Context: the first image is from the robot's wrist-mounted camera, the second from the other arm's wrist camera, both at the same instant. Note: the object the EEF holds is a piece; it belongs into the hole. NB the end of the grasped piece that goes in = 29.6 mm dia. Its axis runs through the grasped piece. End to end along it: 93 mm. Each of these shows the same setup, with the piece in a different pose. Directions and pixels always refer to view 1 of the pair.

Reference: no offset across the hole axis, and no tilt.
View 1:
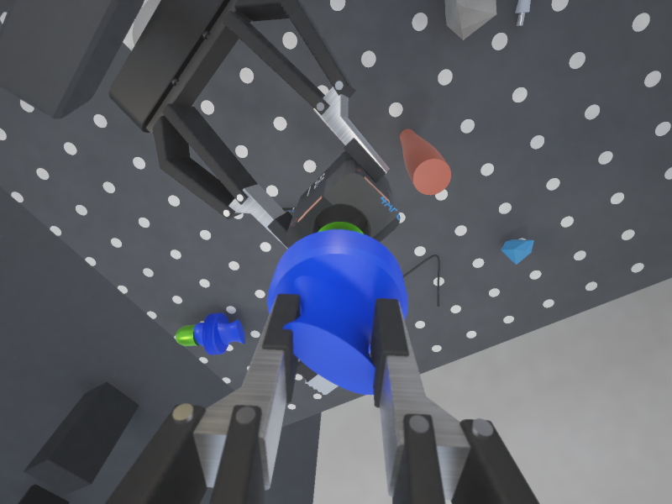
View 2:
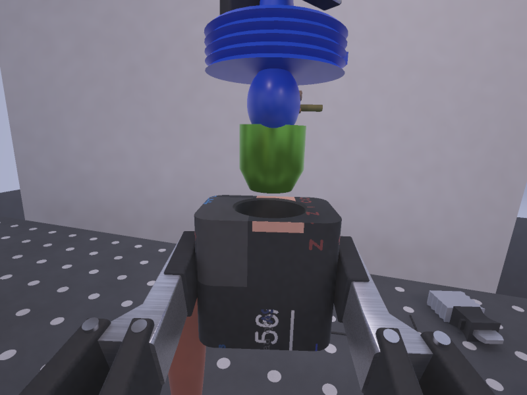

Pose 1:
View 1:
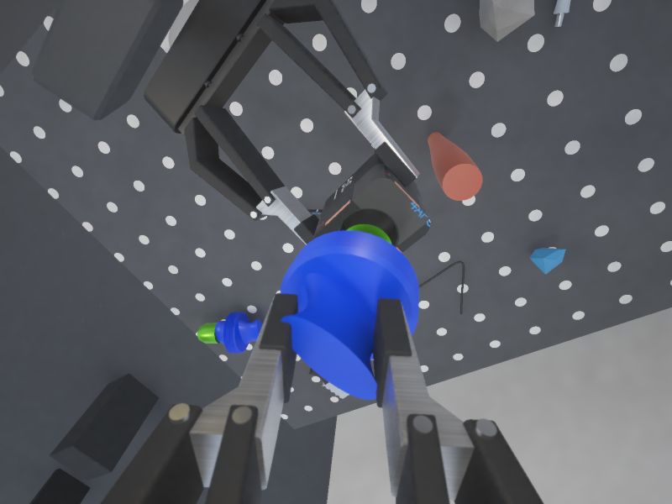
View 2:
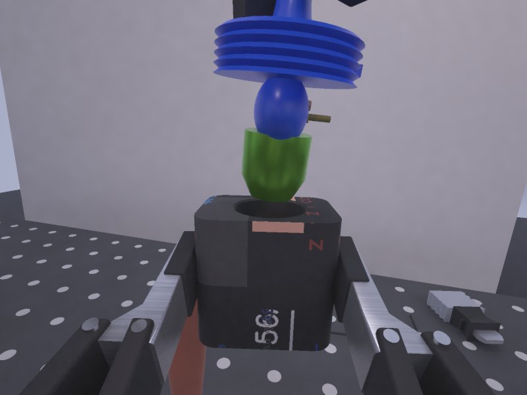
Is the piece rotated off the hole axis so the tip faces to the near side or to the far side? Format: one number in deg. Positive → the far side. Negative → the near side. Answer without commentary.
+0.6
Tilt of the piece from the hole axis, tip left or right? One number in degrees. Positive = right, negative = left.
+7.1
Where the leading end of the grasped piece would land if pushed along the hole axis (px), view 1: (367, 236)
